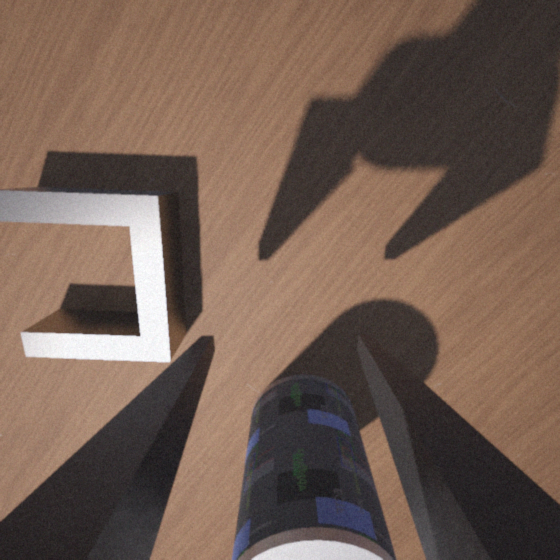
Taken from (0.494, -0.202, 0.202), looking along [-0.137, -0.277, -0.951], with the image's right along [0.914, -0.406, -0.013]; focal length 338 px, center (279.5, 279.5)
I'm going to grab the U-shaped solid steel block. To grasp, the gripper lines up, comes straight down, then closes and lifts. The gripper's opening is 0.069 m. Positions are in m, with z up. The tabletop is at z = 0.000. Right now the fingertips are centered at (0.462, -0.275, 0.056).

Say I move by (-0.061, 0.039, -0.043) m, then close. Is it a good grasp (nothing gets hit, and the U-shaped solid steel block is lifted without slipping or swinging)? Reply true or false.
true

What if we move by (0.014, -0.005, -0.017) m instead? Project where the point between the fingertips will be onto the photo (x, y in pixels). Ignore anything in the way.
(314, 325)

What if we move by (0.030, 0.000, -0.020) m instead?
(337, 303)

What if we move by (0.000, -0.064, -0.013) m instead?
(330, 423)

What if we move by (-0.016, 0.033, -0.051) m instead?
(239, 265)
